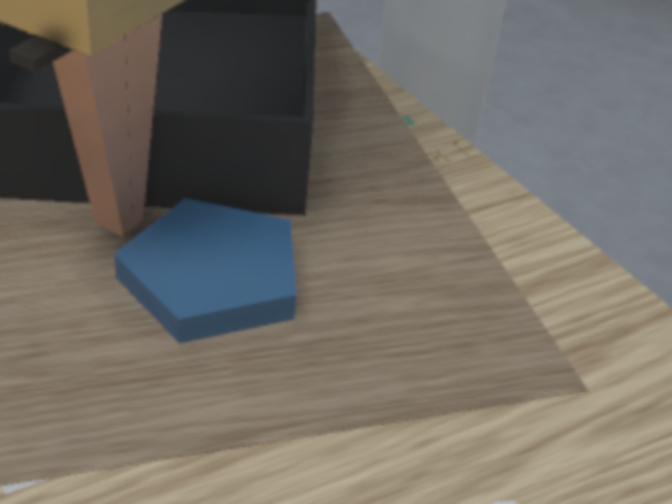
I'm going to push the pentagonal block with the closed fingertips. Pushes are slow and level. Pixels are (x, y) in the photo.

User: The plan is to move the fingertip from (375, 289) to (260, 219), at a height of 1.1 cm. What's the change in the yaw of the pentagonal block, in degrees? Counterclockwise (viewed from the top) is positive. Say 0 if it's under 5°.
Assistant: 29
